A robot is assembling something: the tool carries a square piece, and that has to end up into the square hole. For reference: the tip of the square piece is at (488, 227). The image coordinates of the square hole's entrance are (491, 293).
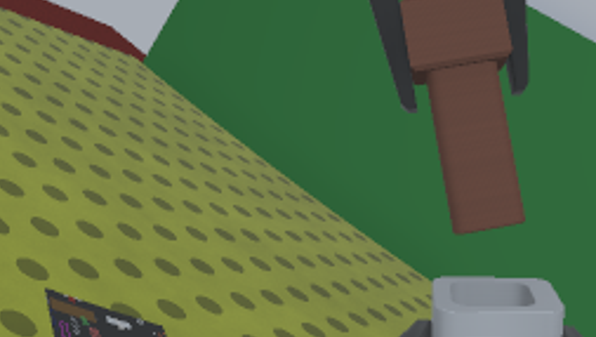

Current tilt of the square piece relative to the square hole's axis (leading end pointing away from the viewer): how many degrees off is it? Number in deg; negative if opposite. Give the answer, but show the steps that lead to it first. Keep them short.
If it were straight, the square piece would be seen about 78° from end-on
It's seen about 87° from end-on
Its back end leans 87 - 78 = 9° away from the viewer, so its leading end points toward the viewer
=> -9
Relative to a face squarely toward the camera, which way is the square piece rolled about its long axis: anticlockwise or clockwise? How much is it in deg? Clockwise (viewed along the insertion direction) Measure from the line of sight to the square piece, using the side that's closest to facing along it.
anticlockwise, 4°
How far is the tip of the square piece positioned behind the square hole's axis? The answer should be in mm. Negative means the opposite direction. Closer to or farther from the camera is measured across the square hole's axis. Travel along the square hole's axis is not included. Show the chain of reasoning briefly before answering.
Leading end at (488, 227), square hole at (491, 293)
Gap along the axis ≈ 12.6 mm
Pushed straight in, it lands at (486, 283)
Its miss has a component of 9.4 px away from the viewer
Scale that way ≈ 1.35 px/mm
Offset = 9.4 / 1.35 = 7.0 mm
=> 7.0
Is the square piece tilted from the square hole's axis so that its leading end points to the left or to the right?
right
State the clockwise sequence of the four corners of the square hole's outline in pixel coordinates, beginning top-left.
(448, 281), (526, 282), (538, 306), (452, 305)
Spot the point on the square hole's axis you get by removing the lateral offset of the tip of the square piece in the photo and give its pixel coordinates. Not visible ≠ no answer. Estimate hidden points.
(494, 235)
